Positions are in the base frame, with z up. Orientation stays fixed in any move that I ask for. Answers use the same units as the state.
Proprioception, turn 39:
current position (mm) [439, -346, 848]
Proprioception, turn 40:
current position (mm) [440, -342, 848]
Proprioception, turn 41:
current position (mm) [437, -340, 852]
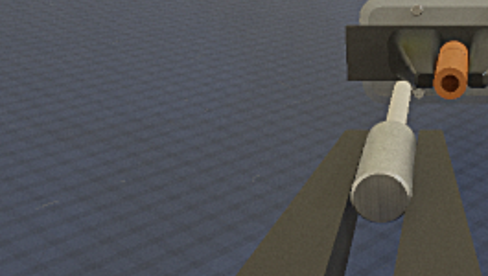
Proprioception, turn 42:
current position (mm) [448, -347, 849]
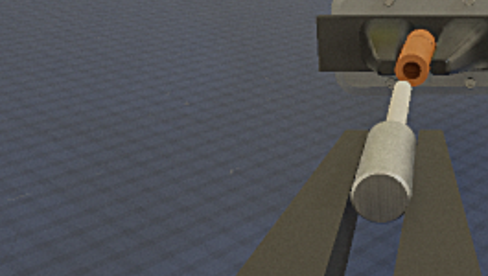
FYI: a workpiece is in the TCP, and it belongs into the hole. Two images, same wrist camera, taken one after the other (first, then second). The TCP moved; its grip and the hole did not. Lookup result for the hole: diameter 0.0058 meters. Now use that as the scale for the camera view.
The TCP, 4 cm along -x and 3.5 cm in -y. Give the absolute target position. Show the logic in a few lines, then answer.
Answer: Now at [448, -347, 849]
Move by [-40, -35, 0]
x: 448 - 40 = 408
y: -347 - 35 = -382
z: 849 + 0 = 849
=> [408, -382, 849]

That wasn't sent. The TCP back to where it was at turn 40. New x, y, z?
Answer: [440, -342, 848]
